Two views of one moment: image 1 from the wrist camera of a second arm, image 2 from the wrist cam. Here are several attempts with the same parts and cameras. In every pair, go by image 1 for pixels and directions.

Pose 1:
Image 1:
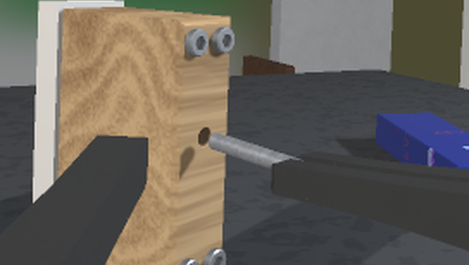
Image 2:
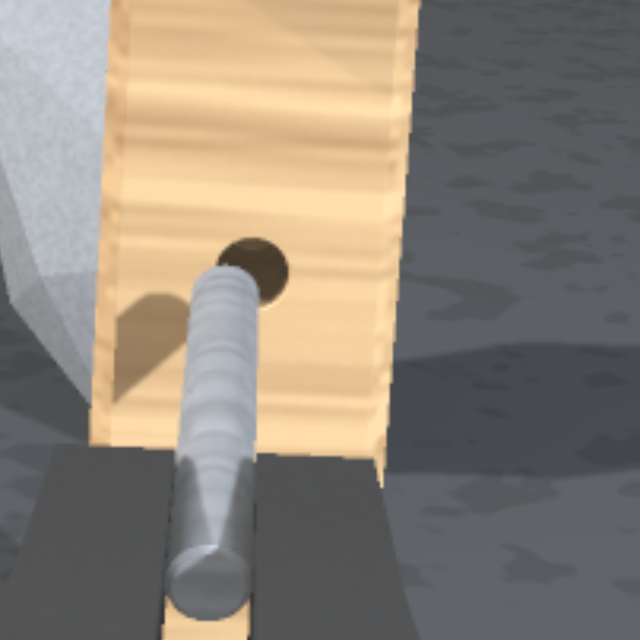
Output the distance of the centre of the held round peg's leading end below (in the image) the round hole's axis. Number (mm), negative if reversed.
0

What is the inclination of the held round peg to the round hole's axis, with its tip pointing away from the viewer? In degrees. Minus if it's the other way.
-2

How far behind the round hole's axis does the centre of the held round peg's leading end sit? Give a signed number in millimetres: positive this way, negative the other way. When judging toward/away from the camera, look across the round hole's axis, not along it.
-2
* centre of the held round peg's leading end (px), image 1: [213, 140]
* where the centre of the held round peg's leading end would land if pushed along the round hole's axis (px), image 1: [200, 138]

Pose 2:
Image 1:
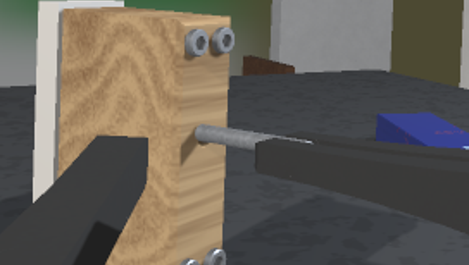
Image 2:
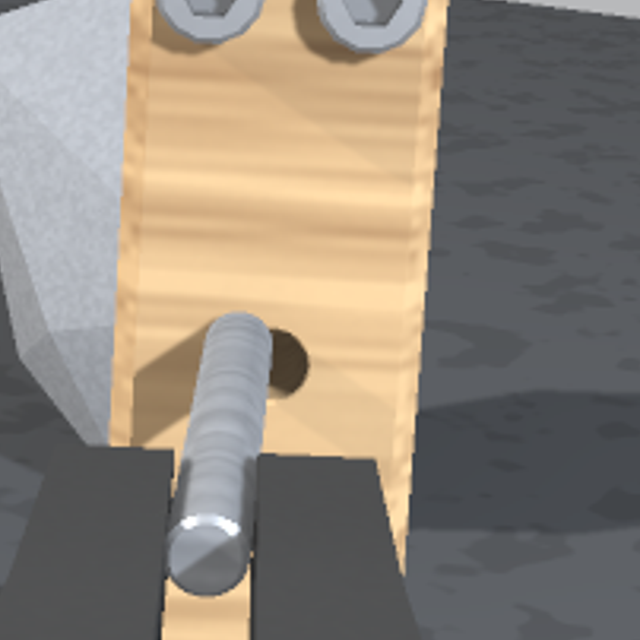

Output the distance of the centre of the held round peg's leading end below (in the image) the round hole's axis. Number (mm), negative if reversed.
-1

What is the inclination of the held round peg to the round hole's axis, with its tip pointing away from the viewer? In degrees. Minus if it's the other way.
+2

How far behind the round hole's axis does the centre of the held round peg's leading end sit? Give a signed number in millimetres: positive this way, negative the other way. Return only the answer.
-2
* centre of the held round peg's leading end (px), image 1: [200, 132]
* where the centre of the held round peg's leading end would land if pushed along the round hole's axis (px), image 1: [199, 132]

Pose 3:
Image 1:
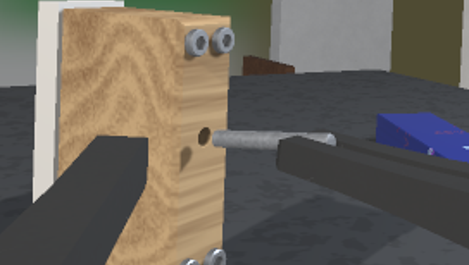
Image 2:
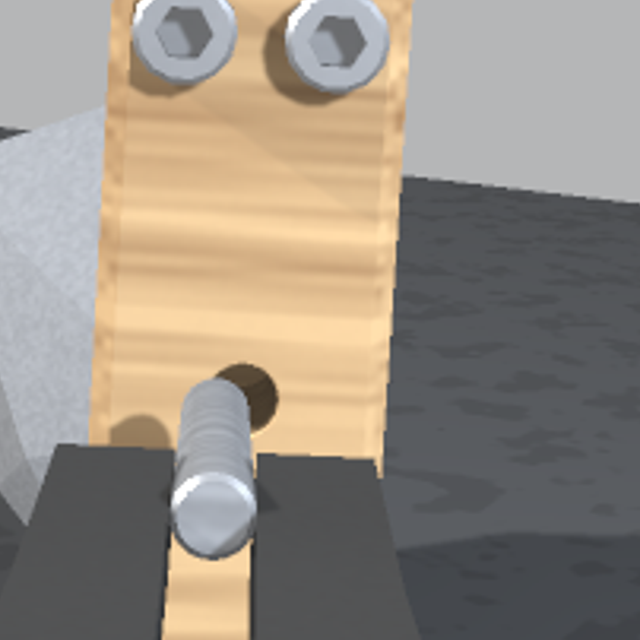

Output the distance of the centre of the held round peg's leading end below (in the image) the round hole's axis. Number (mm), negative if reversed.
0

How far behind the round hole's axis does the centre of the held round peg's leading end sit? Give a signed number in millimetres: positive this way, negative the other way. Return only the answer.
-2
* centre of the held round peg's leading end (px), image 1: [216, 138]
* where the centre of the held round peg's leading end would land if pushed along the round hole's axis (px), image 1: [200, 135]

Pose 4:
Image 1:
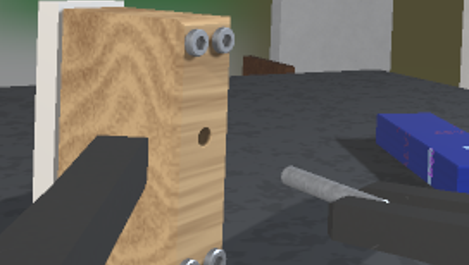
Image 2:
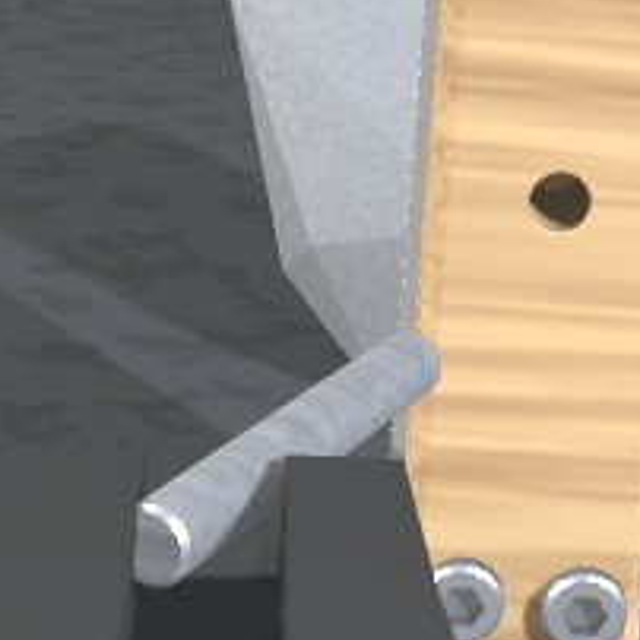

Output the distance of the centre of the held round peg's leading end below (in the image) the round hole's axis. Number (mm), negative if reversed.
+5

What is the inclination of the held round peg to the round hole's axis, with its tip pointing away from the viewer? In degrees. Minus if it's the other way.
+21

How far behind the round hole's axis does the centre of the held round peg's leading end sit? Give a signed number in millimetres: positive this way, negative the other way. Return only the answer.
-10
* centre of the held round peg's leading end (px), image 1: [288, 175]
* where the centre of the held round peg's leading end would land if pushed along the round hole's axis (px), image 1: [173, 152]
